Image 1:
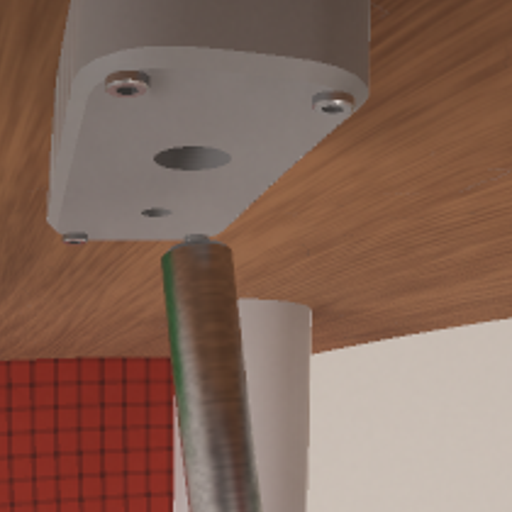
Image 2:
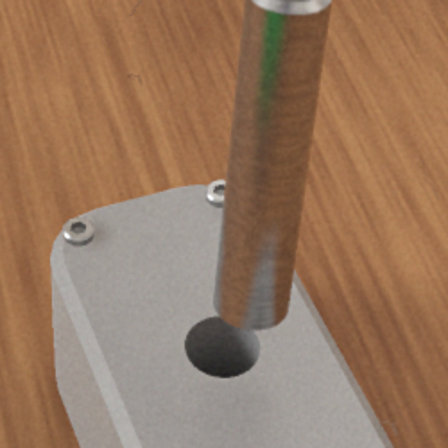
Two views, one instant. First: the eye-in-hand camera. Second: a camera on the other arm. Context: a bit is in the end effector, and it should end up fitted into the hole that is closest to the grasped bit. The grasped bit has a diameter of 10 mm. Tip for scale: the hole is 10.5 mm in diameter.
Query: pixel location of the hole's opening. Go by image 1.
(192, 158)

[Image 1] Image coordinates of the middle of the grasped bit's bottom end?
(195, 249)

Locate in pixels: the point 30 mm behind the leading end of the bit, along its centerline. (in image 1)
(218, 455)

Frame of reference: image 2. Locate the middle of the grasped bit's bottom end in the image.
(250, 309)

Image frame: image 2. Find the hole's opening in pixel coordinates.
(222, 346)

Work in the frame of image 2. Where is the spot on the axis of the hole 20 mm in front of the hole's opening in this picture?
(229, 253)

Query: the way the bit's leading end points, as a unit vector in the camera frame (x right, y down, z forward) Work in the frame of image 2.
[-0.04, 0.83, 0.55]

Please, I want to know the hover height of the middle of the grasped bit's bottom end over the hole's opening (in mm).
12 mm

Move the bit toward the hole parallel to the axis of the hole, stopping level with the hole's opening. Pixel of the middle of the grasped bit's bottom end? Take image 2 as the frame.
(245, 365)

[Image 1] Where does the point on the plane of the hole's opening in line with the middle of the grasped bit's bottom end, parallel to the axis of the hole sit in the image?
(198, 168)

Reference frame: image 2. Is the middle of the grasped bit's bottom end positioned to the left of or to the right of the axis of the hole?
right

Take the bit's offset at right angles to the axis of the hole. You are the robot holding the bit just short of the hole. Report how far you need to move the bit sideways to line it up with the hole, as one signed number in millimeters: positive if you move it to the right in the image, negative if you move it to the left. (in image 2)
-3 mm

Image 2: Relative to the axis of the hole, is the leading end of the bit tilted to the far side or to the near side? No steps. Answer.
near side

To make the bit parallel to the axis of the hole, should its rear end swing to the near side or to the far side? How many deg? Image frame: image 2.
near side, 9 degrees

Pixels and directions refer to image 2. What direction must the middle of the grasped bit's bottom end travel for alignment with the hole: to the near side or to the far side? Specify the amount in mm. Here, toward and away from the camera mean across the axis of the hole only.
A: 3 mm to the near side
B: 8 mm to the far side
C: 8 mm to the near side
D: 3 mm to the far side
D

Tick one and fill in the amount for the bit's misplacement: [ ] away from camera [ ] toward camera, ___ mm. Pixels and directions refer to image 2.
Toward camera, 3 mm

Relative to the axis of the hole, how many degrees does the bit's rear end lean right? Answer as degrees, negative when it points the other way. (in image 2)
+1

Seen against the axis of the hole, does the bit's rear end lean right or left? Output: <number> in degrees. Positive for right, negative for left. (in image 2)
+1
